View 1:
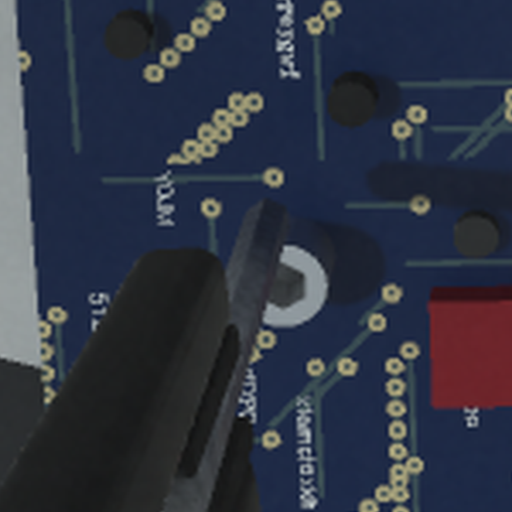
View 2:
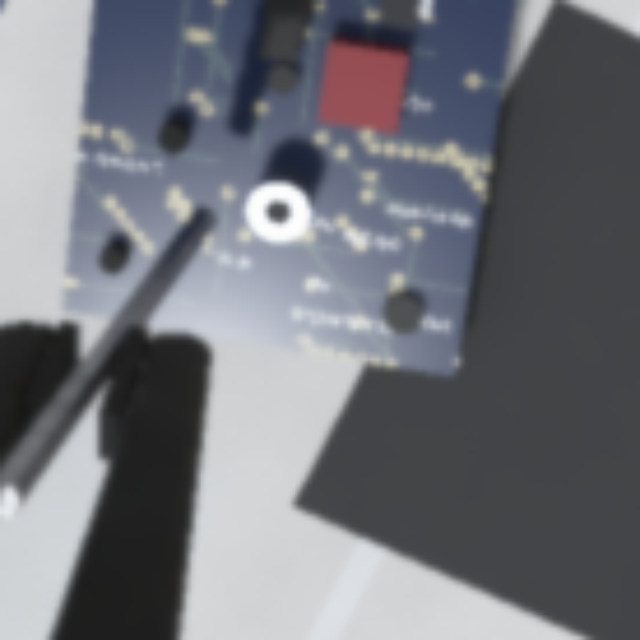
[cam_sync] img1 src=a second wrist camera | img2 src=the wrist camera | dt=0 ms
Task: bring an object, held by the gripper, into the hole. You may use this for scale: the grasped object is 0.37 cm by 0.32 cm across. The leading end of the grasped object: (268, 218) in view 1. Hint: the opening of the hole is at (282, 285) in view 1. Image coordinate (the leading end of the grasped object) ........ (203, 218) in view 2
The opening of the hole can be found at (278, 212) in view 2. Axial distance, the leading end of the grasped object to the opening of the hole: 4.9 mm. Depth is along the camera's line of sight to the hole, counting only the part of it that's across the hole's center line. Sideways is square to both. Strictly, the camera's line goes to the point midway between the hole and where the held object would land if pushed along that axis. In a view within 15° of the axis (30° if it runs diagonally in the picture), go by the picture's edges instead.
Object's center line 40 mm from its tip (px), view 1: (195, 446)
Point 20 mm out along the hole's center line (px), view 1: (242, 409)
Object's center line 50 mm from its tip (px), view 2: (50, 432)
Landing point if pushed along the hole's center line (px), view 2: (212, 201)
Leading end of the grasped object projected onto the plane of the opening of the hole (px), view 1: (277, 192)

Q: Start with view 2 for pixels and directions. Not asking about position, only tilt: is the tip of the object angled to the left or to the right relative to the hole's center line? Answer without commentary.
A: Right

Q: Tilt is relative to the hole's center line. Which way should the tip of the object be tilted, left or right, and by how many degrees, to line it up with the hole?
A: Left, 5 degrees

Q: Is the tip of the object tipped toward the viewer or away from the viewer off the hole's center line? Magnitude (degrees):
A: Away, 1°

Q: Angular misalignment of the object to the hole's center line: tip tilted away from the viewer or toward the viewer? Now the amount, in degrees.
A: Away, 1°

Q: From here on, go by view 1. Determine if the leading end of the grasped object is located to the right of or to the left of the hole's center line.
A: Left

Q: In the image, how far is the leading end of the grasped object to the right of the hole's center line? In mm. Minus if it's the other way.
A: -2.8
